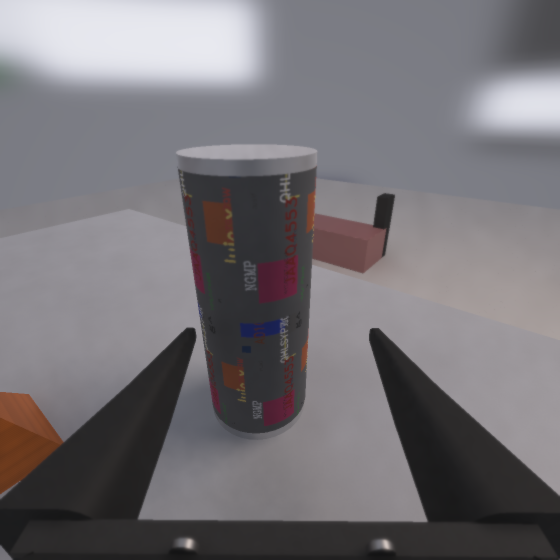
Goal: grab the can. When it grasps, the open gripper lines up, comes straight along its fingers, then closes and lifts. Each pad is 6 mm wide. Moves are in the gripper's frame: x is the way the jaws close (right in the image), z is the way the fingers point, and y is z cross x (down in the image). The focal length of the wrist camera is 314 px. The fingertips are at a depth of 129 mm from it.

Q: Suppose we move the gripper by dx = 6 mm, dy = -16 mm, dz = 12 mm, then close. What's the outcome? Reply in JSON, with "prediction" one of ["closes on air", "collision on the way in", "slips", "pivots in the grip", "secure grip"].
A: {"prediction": "collision on the way in"}

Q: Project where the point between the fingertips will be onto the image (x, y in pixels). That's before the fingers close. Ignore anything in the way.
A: (295, 285)
